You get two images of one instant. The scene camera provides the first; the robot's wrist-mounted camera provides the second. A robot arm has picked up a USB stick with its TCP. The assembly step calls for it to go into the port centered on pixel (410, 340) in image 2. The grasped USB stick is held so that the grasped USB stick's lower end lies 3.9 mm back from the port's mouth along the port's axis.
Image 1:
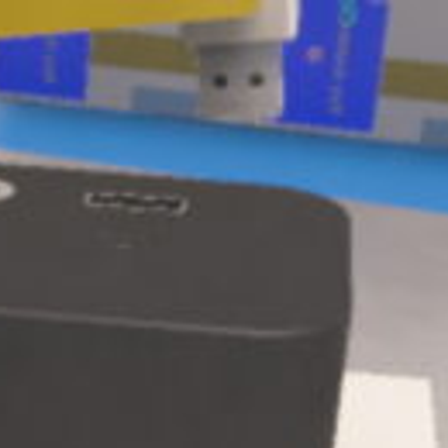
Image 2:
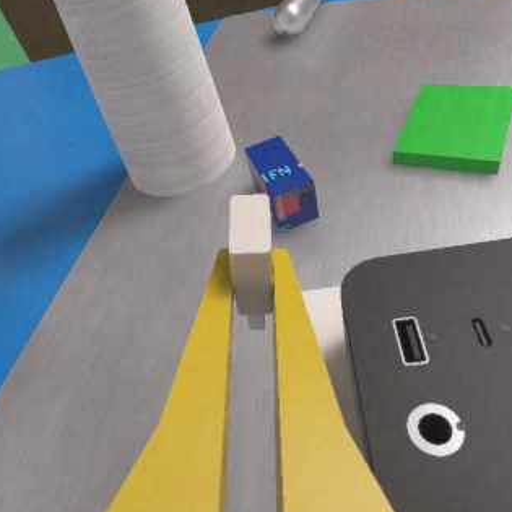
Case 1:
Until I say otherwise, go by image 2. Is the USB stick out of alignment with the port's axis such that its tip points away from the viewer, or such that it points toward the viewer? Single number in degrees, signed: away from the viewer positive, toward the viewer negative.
6.6
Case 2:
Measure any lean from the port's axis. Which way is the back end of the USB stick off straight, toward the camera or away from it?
Toward the camera, by 6.6°.
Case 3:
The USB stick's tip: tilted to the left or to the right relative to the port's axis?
Left
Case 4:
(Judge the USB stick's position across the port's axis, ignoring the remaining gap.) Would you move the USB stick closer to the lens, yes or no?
Yes
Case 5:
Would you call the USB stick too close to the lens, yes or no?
No
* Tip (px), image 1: (240, 112)
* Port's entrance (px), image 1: (135, 202)
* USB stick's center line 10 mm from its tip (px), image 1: (239, 46)
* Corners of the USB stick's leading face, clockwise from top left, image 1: (201, 107), (282, 105), (280, 117), (198, 119)
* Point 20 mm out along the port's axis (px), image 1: (147, 49)
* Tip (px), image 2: (256, 310)
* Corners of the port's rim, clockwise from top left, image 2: (394, 320), (414, 318), (427, 361), (405, 363)
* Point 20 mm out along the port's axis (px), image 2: (414, 291)
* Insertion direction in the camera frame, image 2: [0.21, 0.64, 0.74]
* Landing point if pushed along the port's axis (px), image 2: (259, 318)
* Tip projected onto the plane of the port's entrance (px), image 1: (237, 139)
